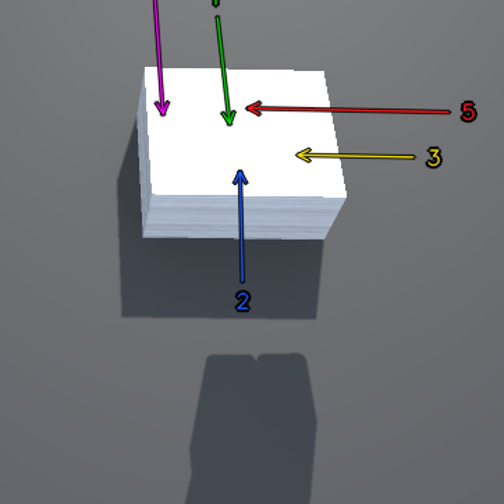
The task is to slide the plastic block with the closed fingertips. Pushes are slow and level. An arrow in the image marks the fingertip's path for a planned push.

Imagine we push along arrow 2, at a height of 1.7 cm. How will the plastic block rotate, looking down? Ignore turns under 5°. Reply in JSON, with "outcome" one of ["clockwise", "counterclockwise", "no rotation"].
{"outcome": "no rotation"}
